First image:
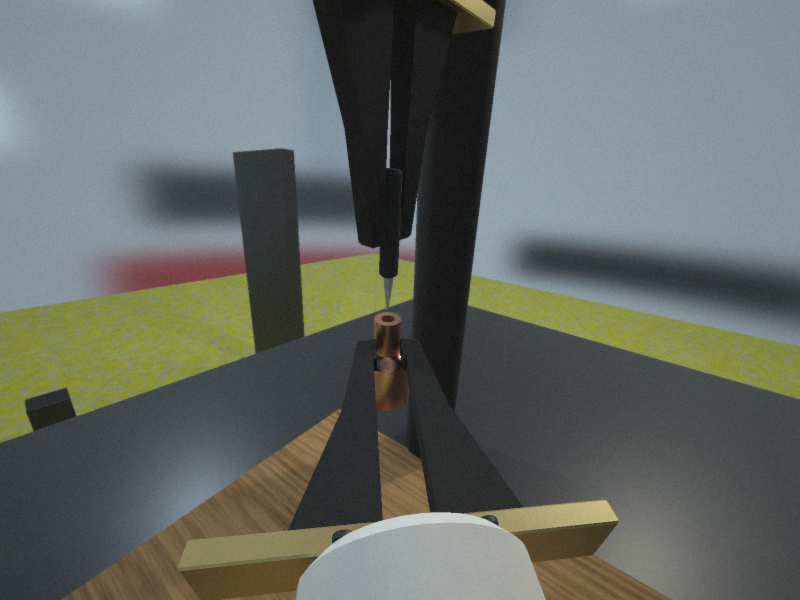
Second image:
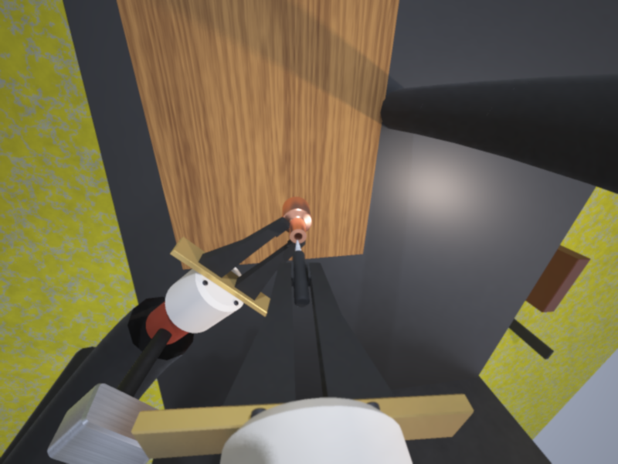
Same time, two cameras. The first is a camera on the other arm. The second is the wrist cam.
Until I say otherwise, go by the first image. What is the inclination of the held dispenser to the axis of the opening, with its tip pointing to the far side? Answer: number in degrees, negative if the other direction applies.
0

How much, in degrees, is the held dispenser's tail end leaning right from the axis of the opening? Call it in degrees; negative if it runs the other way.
0
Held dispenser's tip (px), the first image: [387, 309]
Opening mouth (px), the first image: [387, 318]
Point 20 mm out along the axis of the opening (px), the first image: [389, 279]
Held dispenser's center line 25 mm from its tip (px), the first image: [388, 258]
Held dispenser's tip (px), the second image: [297, 240]
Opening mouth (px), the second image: [298, 236]
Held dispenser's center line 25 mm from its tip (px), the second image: [298, 261]
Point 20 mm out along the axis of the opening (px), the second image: [299, 251]
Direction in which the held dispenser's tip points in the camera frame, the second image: [-0.08, -0.52, 0.85]
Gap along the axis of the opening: 5.5 mm
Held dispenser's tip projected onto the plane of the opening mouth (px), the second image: [297, 236]
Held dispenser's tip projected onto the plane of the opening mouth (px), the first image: [387, 319]
